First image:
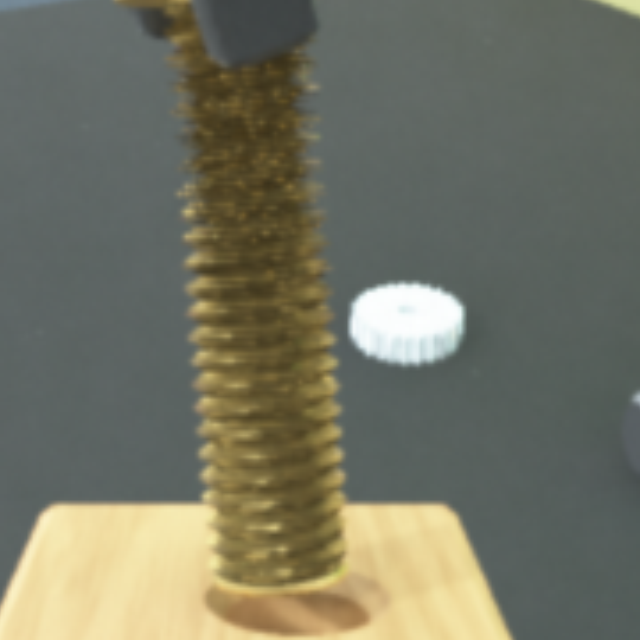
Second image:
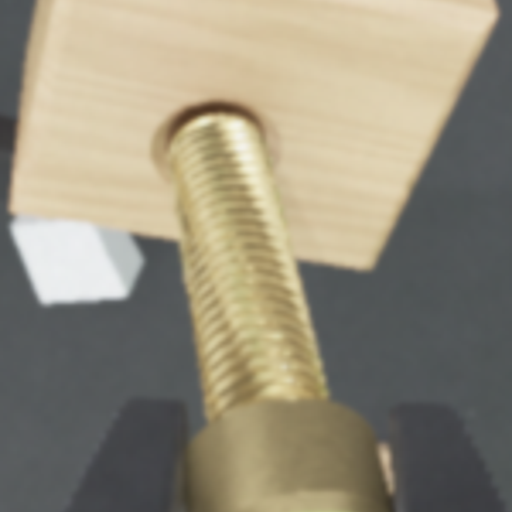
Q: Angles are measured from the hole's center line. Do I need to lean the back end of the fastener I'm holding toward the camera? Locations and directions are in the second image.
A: No.
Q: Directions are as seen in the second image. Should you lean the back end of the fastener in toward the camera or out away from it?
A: away
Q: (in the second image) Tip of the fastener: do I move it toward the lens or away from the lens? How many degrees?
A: Toward the lens, 3°
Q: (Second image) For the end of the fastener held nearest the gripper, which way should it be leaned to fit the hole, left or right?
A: left
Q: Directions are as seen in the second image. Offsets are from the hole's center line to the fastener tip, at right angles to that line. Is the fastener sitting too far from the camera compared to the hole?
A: No
